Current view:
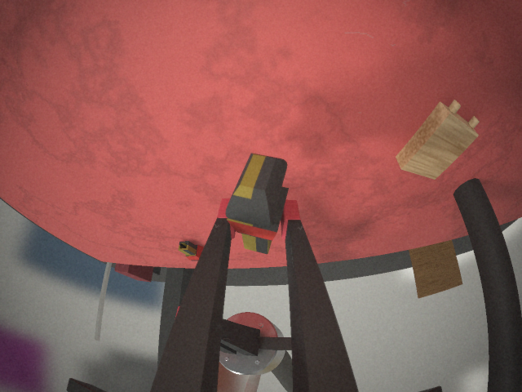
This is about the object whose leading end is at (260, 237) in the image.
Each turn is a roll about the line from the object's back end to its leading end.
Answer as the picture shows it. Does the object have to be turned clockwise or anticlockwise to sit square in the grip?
Anticlockwise
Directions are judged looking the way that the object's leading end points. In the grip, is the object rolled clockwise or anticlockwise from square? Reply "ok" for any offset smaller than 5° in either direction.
Clockwise
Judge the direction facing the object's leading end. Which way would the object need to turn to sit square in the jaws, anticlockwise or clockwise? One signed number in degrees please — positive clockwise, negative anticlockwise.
+15
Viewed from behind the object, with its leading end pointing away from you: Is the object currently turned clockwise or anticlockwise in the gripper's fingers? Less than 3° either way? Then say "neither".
Clockwise
